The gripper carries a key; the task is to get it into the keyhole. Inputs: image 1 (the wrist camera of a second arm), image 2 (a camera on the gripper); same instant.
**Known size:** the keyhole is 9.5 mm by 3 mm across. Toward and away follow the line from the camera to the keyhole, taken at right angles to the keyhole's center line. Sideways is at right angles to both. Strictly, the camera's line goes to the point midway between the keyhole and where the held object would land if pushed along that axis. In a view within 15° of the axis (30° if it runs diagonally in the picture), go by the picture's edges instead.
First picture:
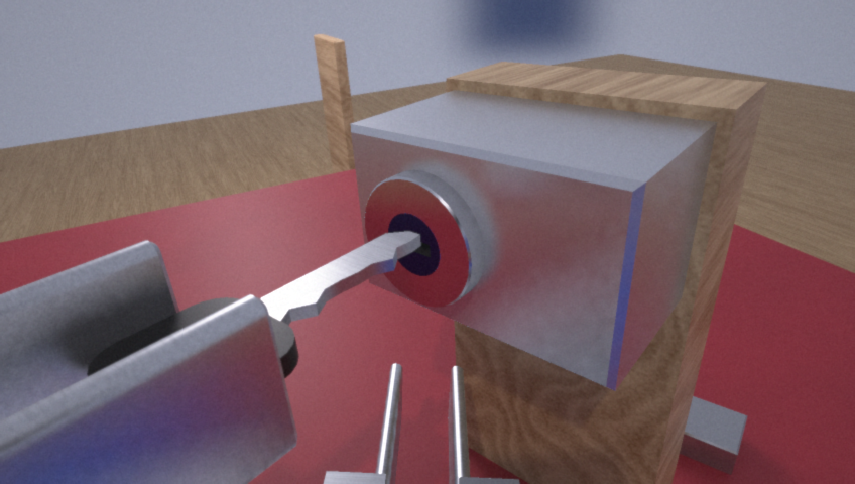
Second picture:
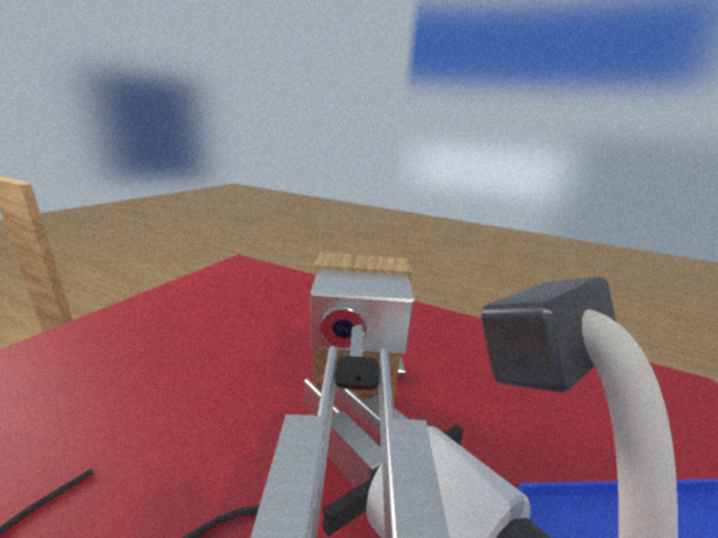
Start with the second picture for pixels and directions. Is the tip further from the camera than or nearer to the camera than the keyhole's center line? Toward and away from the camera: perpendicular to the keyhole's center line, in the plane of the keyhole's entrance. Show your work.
The second picture: tip at (359, 326), keyhole at (343, 328)
The first picture: tip at (415, 238), keyhole at (413, 245)
Let g be the gap along the axis, d the offset away from the second picture's camera, and s the offset to the right in the second picture
s ≈ 10.0 mm
In the second picture it looks -2.4 mm out along the axis: 0.54 g + 0.84 d - 0.03 s = -2.4
In the first picture it looks -0.9 mm across the axis (down is positive): 0.78 d + 0.62 s = -0.9
Solving: g = 10.3 mm, d = -9.1 mm
Final answer: Nearer
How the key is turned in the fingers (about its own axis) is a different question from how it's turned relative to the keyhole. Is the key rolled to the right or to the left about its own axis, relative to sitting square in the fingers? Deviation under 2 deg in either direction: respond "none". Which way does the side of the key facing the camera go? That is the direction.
none
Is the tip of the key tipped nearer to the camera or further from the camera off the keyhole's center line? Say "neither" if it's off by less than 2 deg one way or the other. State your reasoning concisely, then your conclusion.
If it were straight, the key would be seen about 32° from end-on
It's seen about 32° from end-on
Its back end leans 32 - 32 = 0°
Final answer: neither
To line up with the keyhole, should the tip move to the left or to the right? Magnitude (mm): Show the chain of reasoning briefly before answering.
Tip at (359, 326), keyhole at (343, 328)
Gap along the axis ≈ 10.1 mm
Pushed straight in, it lands at (359, 318)
Its miss has a component of 15.4 px to the right
Scale that way ≈ 1.55 px/mm
Offset = 15.4 / 1.55 = 9.9 mm
Final answer: 9.9 mm left
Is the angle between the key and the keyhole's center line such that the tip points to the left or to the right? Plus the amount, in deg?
0 deg
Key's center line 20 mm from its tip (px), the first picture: (331, 285)
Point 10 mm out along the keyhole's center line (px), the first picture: (380, 264)
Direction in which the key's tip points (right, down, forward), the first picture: [0.64, -0.37, 0.67]
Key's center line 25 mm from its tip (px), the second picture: (358, 350)
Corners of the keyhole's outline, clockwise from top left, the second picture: (336, 326), (350, 327), (350, 331), (336, 330)
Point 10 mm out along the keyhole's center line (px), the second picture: (342, 337)
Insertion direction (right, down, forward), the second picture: [0.02, -0.39, 0.92]
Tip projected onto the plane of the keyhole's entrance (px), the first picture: (448, 218)
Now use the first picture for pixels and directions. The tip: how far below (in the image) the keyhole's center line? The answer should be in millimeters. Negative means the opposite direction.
-0.9
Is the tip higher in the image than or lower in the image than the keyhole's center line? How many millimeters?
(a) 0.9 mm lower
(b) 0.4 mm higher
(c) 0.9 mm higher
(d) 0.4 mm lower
c
